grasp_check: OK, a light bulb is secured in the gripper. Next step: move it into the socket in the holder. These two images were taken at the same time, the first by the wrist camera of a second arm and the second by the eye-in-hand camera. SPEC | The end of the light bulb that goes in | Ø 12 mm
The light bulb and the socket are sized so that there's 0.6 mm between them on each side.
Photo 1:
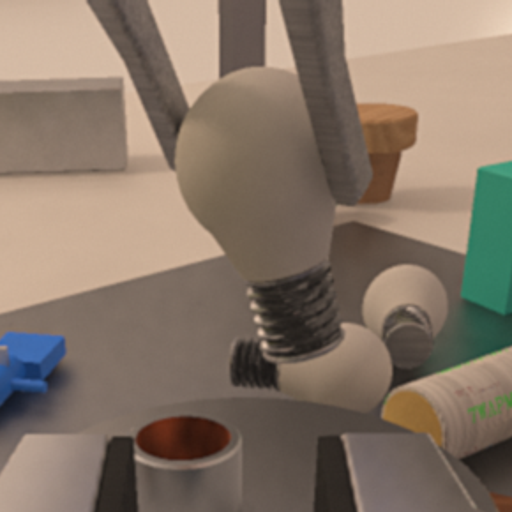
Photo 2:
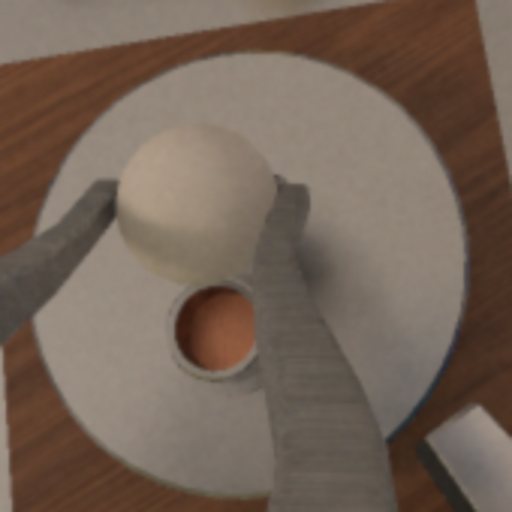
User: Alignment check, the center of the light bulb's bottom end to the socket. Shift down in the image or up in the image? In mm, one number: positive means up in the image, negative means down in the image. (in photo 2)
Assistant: -16.8
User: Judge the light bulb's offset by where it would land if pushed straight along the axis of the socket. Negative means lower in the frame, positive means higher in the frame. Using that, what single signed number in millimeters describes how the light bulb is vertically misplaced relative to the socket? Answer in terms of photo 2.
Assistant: +16.8 mm
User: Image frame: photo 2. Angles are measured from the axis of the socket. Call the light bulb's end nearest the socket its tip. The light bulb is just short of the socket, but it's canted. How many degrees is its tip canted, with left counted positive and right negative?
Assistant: -13°
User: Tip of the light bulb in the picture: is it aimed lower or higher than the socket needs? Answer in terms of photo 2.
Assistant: higher
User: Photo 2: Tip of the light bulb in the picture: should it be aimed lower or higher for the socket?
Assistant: lower
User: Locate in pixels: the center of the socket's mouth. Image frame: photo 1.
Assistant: (183, 437)
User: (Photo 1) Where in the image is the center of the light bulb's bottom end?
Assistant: (303, 346)
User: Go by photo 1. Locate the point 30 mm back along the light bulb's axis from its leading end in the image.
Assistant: (251, 123)
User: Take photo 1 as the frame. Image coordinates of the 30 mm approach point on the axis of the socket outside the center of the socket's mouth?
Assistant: (175, 216)
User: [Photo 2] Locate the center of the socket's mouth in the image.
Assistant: (215, 327)
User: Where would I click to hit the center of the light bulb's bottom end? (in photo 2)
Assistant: (265, 211)
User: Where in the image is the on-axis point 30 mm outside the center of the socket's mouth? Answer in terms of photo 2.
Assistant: (176, 311)
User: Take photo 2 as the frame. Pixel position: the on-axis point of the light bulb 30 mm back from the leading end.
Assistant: (183, 202)
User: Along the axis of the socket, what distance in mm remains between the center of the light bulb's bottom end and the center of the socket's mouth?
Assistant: 9.5 mm
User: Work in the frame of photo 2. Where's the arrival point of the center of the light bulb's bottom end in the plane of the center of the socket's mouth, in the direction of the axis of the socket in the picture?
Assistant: (273, 220)
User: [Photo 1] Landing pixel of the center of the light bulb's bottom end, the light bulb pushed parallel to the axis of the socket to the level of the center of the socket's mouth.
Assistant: (301, 408)
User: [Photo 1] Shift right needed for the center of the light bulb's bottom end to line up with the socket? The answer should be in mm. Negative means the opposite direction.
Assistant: -16.6
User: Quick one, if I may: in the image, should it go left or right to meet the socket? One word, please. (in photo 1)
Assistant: left
